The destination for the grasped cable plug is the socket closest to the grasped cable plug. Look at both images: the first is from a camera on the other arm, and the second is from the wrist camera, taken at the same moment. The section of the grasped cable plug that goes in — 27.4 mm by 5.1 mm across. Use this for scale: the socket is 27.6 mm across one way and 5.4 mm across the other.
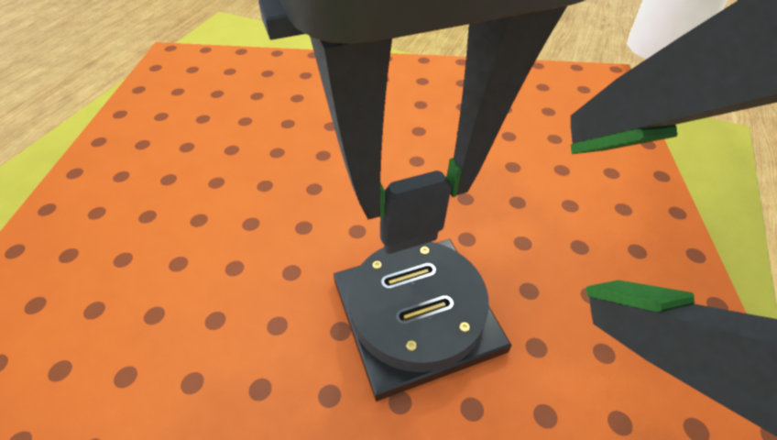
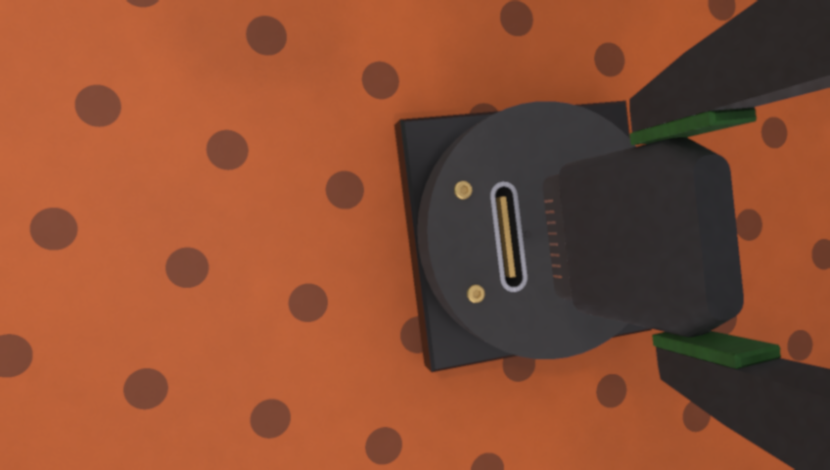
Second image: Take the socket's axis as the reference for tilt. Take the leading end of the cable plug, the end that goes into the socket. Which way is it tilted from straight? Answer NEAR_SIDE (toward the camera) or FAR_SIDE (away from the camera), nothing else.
NEAR_SIDE
